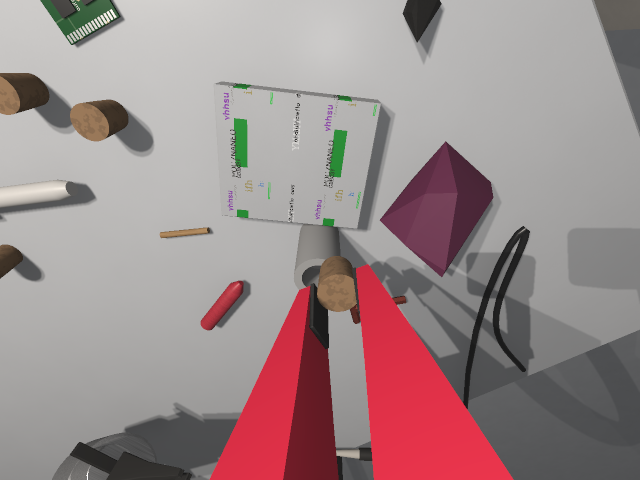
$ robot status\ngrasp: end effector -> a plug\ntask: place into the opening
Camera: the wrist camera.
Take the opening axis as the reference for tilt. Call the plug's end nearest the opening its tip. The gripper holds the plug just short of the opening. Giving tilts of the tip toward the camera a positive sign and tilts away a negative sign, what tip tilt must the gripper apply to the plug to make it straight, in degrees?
+10°
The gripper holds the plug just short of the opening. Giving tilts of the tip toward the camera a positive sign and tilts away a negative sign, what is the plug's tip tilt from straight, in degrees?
-10°
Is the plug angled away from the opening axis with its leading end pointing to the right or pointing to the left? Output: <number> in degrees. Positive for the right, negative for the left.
-1
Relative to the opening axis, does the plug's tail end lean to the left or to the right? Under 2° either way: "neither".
neither
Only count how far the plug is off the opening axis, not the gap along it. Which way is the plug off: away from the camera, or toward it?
toward
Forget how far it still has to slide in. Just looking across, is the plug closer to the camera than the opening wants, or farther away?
closer
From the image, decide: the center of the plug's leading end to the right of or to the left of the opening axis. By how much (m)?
right, 0.0100 m
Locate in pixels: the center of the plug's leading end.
(336, 270)
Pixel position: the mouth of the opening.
(318, 278)
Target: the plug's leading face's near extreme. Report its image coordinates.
(336, 256)
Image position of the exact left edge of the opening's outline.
(301, 278)
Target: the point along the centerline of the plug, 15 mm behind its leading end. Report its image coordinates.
(337, 285)
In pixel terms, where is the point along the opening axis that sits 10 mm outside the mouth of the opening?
(317, 290)
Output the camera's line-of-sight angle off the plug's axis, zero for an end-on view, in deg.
27°
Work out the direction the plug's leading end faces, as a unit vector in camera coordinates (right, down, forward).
[0.00, -0.37, 0.93]
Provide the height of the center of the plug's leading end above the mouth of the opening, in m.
0.0135 m
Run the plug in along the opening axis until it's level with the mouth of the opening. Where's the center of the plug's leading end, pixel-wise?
(335, 256)
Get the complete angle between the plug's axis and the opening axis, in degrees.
10°
